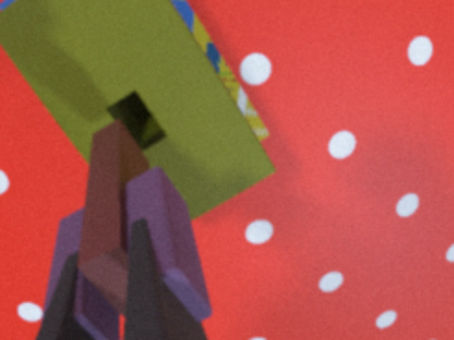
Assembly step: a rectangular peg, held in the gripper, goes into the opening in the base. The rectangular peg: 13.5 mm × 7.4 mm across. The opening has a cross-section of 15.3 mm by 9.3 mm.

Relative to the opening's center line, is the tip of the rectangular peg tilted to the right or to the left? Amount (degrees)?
2.8° left

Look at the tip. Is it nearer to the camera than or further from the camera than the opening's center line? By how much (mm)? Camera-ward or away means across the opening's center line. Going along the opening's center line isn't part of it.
1.4 mm further

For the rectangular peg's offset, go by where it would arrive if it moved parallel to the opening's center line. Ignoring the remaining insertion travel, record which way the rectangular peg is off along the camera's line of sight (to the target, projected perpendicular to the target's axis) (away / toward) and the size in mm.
Away, 1.4 mm

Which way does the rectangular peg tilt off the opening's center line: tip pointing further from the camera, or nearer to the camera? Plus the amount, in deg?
1.4° nearer

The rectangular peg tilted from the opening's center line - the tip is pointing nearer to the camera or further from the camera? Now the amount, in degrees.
1.4° nearer
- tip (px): (121, 147)
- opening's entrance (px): (136, 122)
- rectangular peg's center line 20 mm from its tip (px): (121, 189)
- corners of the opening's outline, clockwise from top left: (106, 108), (135, 90), (166, 136), (138, 153)
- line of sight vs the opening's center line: 20.3°
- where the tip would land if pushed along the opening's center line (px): (123, 126)
